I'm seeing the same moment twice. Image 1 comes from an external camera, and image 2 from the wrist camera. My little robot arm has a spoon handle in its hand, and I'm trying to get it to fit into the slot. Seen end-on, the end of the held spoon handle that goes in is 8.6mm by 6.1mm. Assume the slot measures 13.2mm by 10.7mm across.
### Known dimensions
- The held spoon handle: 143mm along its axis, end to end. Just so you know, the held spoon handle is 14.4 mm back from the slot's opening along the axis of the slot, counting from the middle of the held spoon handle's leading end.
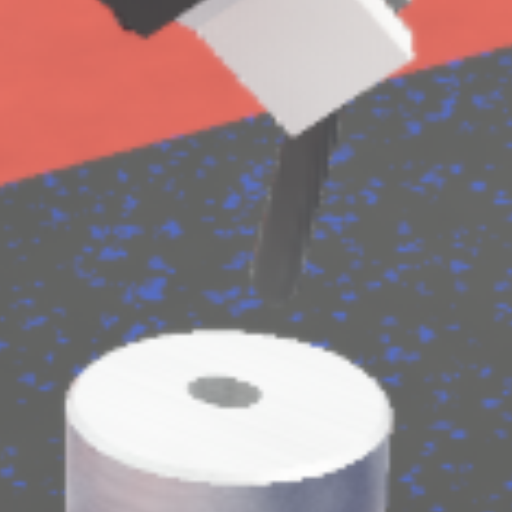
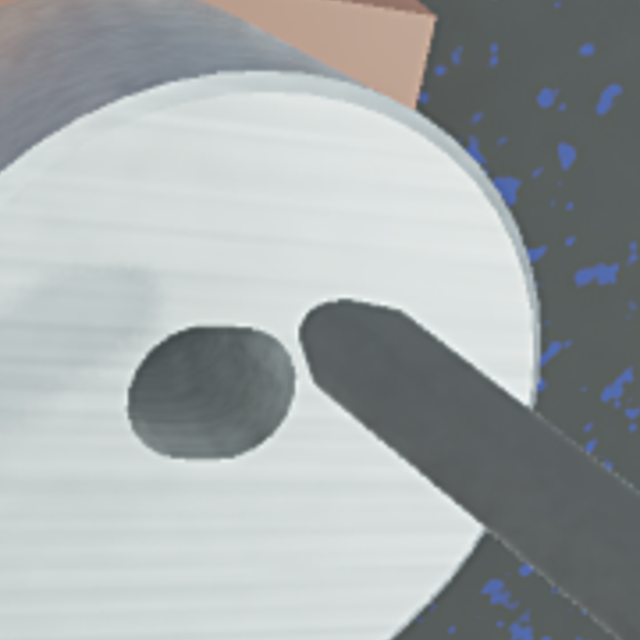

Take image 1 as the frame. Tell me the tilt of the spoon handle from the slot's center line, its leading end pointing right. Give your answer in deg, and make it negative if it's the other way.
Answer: -9

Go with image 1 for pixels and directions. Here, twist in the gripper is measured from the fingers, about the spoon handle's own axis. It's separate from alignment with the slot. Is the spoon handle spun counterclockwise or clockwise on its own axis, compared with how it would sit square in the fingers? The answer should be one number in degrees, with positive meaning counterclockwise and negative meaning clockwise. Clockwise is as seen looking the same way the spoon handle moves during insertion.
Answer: -27

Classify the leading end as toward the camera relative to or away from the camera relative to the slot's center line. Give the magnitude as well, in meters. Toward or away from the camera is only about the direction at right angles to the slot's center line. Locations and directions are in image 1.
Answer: 0.0075 m away

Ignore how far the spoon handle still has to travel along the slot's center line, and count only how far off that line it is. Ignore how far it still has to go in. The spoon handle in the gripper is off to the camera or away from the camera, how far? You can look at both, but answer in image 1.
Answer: Away from the camera, 7.5 mm.

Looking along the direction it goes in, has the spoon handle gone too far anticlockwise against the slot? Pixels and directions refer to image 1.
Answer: Yes

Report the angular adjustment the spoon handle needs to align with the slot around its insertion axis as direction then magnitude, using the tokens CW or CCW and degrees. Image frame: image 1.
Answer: CW 6

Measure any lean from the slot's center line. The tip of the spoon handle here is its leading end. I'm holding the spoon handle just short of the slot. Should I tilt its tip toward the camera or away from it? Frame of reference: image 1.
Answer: Toward the camera.

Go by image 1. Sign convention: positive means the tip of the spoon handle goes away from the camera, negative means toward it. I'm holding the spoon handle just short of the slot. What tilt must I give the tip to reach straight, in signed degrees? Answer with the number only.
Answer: -19

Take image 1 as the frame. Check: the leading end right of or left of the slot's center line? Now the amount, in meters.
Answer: 0.0071 m right
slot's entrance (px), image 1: (224, 391)
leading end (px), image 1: (269, 297)
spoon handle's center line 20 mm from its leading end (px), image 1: (291, 210)
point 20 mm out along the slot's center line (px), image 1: (227, 283)
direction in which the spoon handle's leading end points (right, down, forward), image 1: [-0.28, 0.62, 0.74]
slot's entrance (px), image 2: (213, 392)
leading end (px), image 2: (328, 322)
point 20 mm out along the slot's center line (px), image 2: (306, 490)
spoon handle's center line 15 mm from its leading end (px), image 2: (460, 428)
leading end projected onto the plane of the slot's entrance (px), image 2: (260, 266)
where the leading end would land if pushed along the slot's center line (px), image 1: (267, 373)

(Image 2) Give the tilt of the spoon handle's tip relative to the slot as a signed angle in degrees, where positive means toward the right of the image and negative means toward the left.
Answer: -14°
